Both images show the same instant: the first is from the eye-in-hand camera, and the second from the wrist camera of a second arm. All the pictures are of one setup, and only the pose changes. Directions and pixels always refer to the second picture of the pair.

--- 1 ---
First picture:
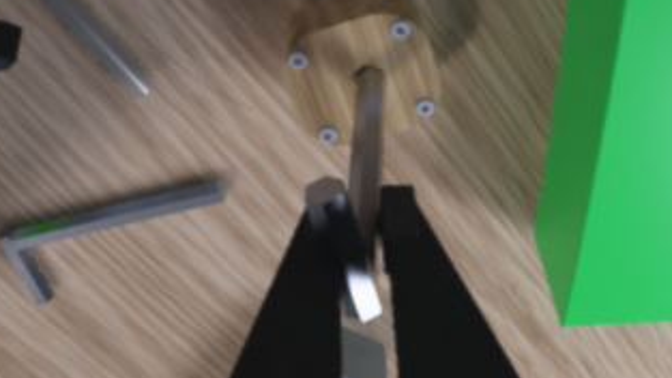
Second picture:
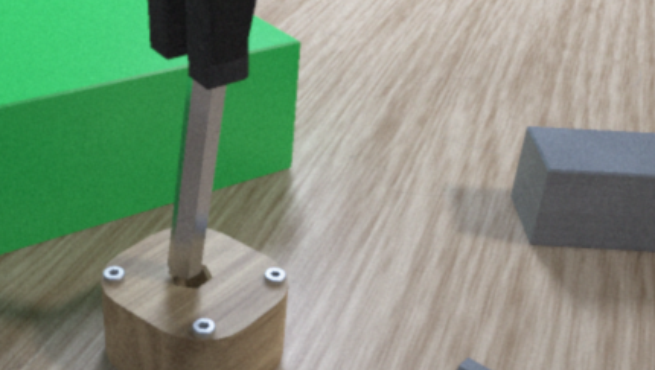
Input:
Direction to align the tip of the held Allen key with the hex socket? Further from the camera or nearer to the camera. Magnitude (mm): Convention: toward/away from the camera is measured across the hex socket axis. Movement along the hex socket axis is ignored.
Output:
further, 0.1 mm
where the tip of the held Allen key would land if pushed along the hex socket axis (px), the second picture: (183, 275)
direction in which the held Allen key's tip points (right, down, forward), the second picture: [-0.13, 0.81, 0.57]
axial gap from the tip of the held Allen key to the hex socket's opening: 1.5 mm

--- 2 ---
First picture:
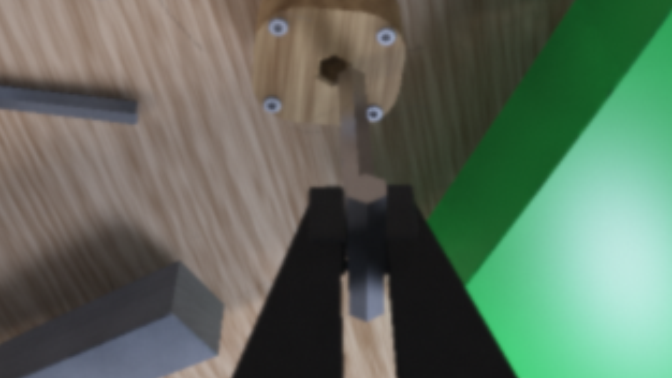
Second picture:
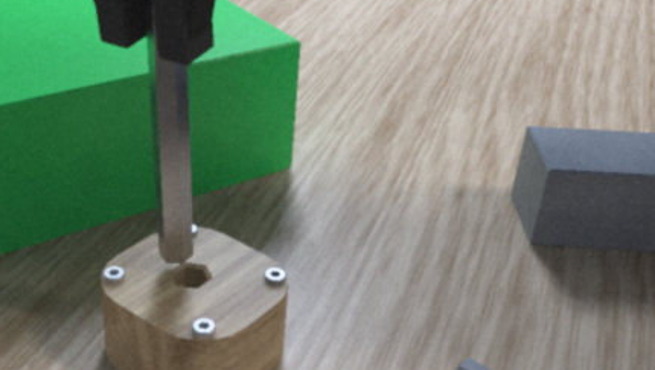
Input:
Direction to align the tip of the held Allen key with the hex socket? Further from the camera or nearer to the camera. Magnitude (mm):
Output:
nearer, 3.1 mm
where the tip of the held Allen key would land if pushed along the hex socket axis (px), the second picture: (176, 266)
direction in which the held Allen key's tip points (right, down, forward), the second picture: [0.00, 0.84, 0.54]
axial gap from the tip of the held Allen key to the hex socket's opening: 2.8 mm

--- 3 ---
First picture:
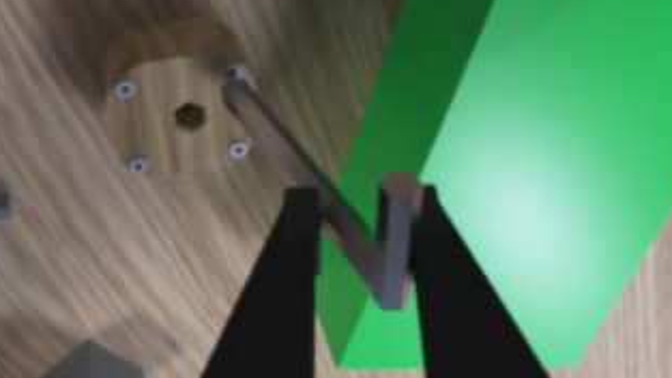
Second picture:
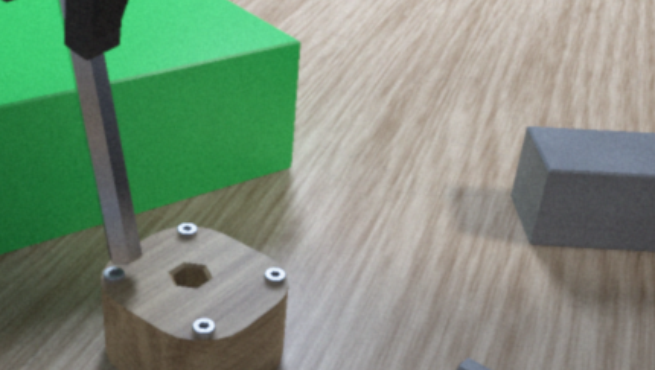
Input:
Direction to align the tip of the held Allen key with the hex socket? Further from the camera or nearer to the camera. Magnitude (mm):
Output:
nearer, 1.7 mm
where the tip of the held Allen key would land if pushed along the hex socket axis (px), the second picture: (127, 272)
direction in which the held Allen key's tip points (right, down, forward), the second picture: [0.13, 0.93, 0.35]
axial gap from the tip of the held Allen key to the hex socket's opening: 3.6 mm
